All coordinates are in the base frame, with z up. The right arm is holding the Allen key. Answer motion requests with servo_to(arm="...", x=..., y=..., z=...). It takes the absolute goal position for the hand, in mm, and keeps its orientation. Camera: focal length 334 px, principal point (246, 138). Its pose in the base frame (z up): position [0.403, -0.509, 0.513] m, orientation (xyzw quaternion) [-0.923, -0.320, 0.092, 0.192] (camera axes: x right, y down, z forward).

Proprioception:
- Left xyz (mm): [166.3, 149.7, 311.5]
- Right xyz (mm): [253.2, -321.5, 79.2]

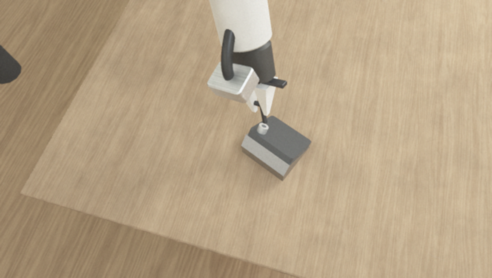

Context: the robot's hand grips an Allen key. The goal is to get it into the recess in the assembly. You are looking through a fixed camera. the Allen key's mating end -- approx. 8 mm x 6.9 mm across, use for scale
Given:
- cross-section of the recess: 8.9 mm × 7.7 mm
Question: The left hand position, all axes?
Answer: [166.3, 149.7, 311.5]
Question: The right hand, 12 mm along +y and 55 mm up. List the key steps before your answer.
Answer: Now at [253.2, -321.5, 79.2]
Move by [0.0, 12.0, 55.0]
x: 253.2 + 0.0 = 253.2
y: -321.5 + 12.0 = -309.5
z: 79.2 + 55.0 = 134.2
Final answer: servo_to(arm="right", x=253.2, y=-309.5, z=134.2)
